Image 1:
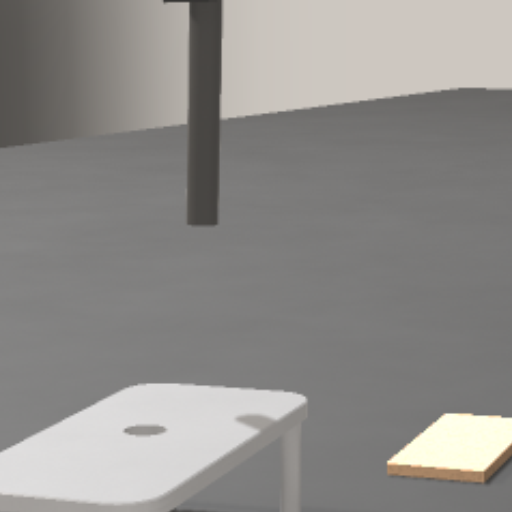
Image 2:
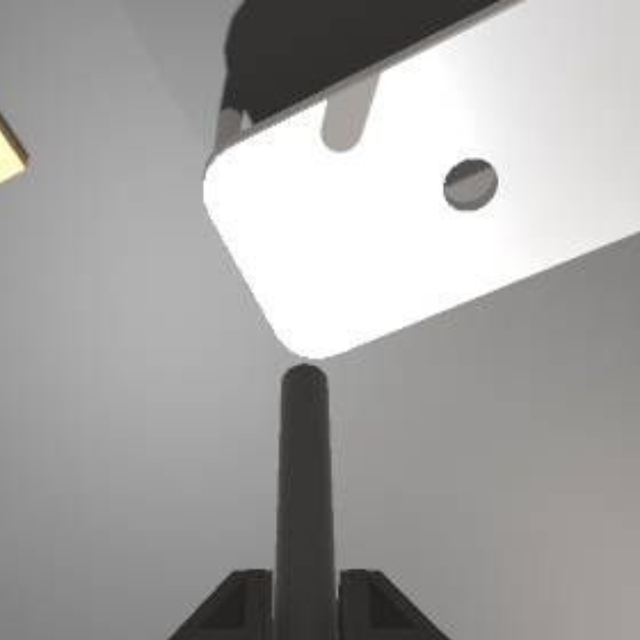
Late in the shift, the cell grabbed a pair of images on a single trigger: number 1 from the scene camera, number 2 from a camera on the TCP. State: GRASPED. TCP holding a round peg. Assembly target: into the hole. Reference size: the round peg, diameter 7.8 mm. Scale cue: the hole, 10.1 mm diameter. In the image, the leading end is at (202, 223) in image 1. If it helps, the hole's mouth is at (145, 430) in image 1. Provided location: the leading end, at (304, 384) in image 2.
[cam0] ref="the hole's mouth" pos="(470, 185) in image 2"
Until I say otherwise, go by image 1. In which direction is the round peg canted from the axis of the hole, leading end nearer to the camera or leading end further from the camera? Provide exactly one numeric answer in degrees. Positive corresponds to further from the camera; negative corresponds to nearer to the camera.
1
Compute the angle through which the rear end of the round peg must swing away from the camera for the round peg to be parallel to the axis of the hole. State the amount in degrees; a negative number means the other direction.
1
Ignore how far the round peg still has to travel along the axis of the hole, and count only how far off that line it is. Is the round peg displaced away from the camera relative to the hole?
Yes
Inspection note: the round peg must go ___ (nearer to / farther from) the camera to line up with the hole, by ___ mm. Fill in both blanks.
Nearer to, 30.9 mm
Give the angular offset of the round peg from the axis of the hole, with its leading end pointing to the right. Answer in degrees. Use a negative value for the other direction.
-2
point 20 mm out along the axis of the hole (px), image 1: (142, 345)
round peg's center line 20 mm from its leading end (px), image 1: (203, 139)
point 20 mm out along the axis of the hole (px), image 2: (487, 236)
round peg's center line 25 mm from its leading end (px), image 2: (305, 480)
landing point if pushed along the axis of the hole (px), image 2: (300, 256)
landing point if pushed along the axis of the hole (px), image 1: (206, 397)
